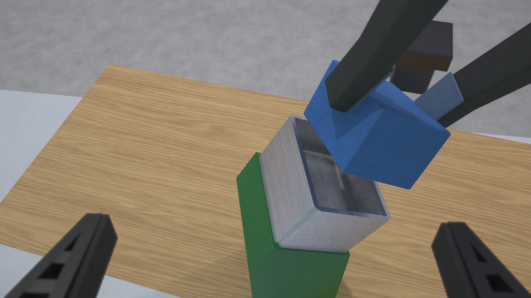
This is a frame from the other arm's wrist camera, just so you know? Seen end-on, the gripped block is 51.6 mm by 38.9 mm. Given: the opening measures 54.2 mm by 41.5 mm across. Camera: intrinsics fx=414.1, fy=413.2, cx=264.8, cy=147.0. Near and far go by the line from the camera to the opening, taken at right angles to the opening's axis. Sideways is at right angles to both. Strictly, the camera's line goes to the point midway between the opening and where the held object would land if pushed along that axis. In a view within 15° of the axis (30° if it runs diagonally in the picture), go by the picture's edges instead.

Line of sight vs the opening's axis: 55°
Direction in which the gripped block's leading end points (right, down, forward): [-0.42, 0.80, 0.42]
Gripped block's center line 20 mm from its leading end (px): [374, 116]

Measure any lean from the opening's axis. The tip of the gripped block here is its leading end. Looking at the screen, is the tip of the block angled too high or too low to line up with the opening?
Too low

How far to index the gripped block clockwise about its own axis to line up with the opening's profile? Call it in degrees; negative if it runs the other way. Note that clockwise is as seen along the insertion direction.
-3

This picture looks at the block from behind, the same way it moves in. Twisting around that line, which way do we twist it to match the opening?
Counterclockwise.
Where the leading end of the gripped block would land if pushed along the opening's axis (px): [338, 164]
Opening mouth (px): [339, 165]
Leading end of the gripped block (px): [352, 150]

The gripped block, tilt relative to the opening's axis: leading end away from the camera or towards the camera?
Towards

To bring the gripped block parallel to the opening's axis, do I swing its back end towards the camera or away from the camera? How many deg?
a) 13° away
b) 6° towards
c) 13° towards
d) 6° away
c
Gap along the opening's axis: 11.8 mm
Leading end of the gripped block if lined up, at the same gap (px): [353, 151]
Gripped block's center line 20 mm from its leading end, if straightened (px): [379, 124]
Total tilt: 18°
